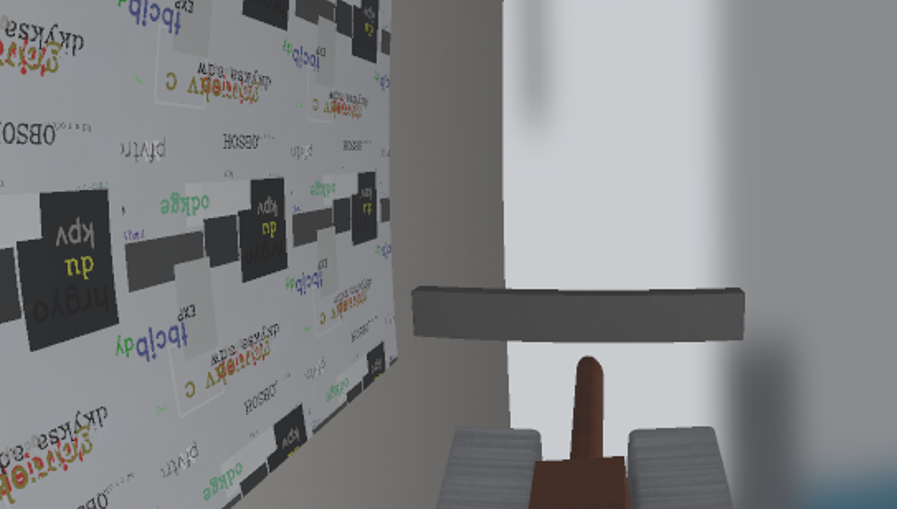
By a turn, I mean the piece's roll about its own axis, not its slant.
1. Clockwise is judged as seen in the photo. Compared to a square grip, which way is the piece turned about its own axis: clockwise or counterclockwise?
Counterclockwise
